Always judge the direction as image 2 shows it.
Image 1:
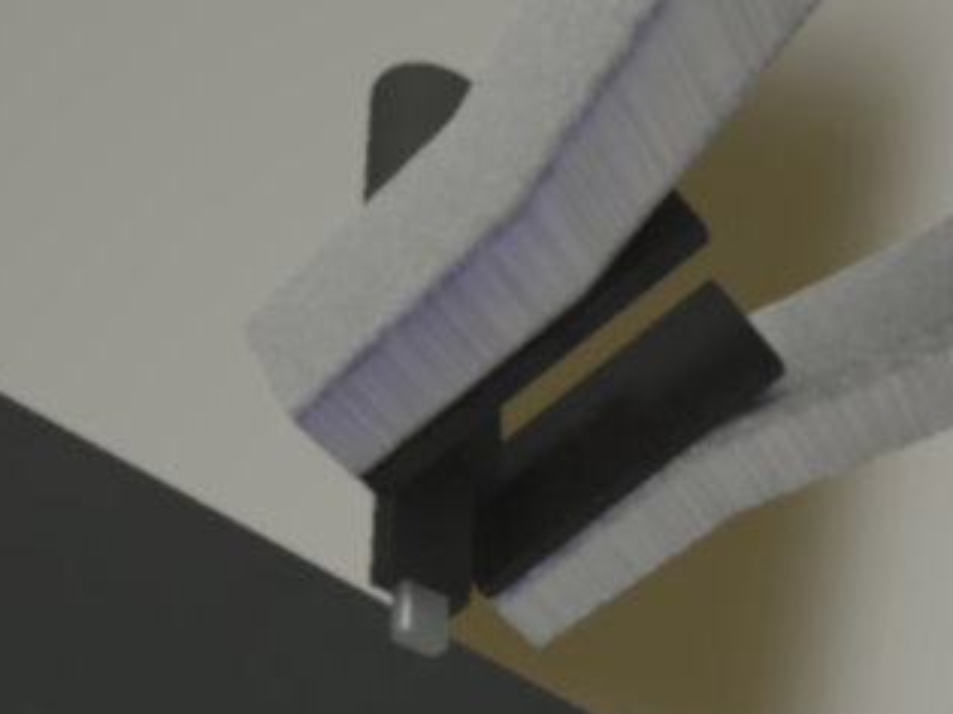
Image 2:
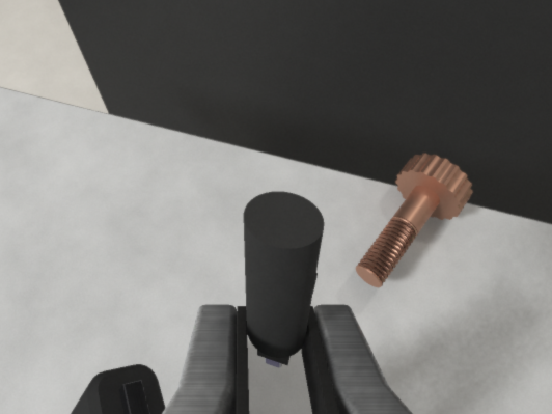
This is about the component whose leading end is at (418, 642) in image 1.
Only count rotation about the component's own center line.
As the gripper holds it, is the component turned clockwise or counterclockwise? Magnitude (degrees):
clockwise, 19°
